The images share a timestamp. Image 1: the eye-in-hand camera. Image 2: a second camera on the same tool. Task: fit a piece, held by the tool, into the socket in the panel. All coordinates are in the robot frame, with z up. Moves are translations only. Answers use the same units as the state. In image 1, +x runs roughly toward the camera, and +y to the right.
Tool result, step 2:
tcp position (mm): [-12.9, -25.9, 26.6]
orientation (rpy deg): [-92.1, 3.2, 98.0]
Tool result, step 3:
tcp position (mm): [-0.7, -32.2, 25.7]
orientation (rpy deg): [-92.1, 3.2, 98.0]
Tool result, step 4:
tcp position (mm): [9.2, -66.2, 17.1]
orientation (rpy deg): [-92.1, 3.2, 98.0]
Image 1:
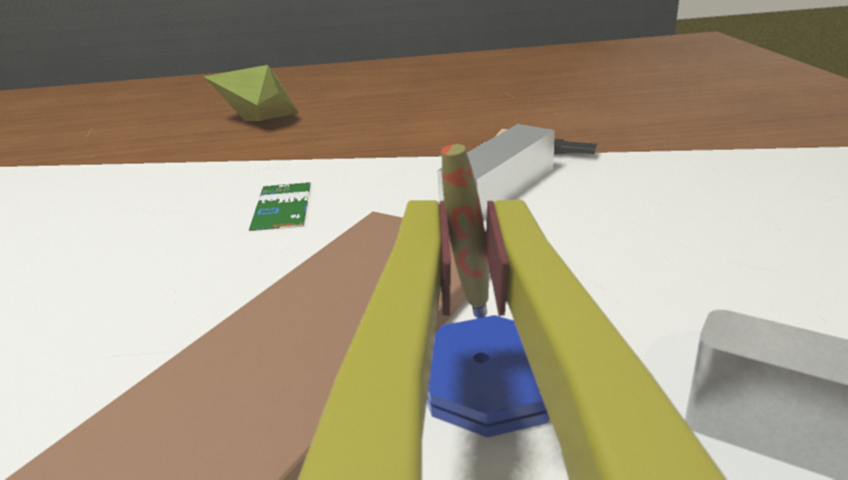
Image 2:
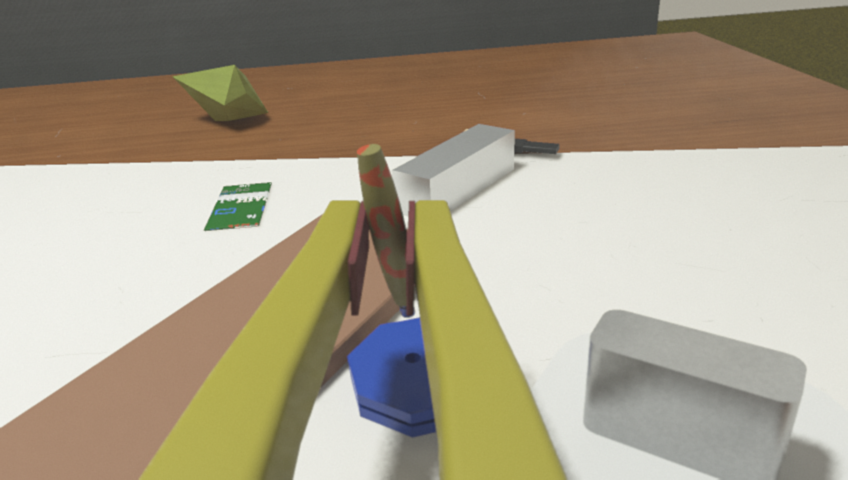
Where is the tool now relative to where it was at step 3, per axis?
[9.9, -34.0, -8.6]
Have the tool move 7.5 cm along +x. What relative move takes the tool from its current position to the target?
[75.0, 0.0, 0.0]
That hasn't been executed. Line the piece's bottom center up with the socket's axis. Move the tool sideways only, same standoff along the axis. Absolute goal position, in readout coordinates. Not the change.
[7.9, -66.3, 17.1]
